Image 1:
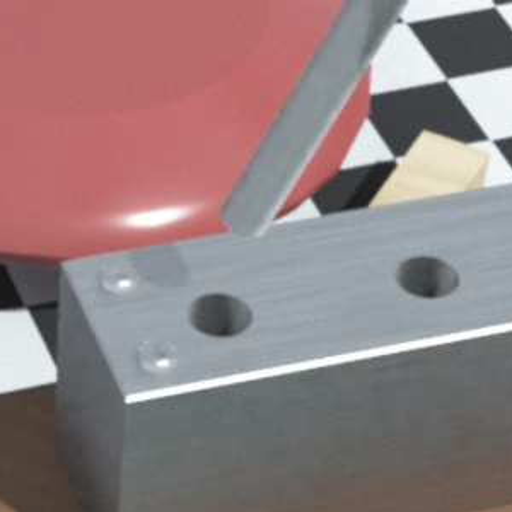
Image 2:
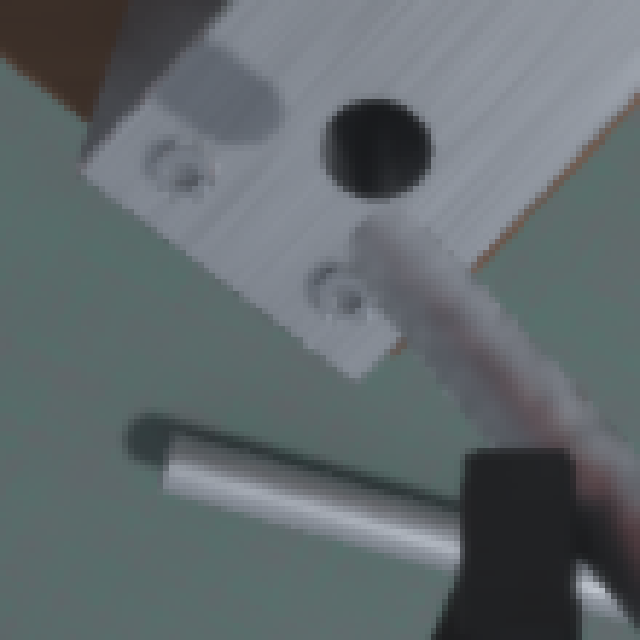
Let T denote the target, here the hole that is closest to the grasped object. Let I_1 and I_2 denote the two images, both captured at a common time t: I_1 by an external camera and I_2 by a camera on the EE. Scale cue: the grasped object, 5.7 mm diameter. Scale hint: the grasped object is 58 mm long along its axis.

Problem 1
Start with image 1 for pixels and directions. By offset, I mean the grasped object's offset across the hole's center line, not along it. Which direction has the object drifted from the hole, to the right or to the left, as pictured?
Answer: It has drifted to the right.

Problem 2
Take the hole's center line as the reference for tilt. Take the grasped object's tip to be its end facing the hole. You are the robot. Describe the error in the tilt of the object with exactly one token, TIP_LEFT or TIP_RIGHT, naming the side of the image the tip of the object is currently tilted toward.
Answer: TIP_LEFT
